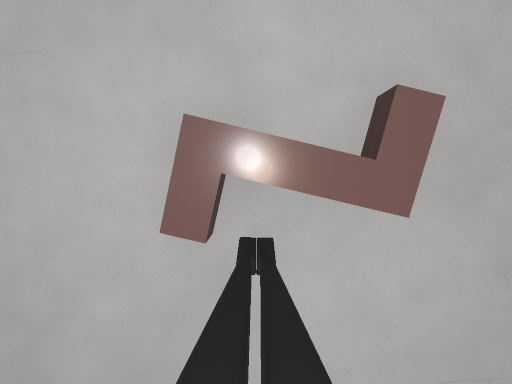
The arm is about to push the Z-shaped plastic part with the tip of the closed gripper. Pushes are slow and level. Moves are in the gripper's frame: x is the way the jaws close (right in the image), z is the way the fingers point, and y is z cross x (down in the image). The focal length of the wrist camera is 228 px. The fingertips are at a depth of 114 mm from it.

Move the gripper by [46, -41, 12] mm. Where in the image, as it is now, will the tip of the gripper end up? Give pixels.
[353, 158]

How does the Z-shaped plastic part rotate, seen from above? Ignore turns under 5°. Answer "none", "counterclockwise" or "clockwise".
counterclockwise
